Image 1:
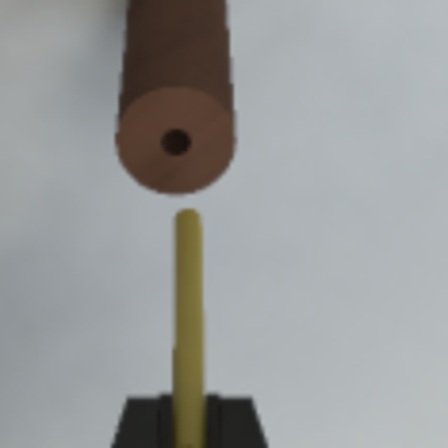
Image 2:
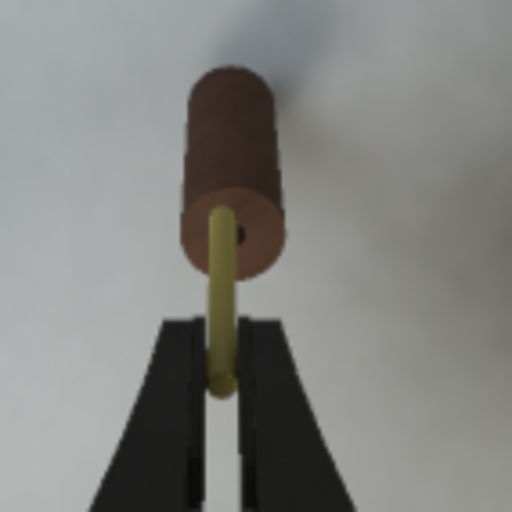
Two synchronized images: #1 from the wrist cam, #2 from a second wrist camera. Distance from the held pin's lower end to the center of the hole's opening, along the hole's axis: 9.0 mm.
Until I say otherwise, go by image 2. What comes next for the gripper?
Tilt the held pin's rear end 3° away from the camera, pivoting on its tip. Move the held pin 1.7 mm right and 8.0 mm away from the camera. Then push it straight in.
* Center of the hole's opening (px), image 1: (175, 142)
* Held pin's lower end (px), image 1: (188, 219)
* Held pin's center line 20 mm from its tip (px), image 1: (188, 299)
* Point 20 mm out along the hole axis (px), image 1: (175, 207)
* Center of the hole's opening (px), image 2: (232, 235)
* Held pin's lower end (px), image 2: (222, 217)
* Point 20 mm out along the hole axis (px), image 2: (233, 295)
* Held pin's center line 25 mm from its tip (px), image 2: (222, 288)
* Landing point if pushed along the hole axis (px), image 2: (222, 192)
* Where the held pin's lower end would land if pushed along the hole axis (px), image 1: (187, 190)
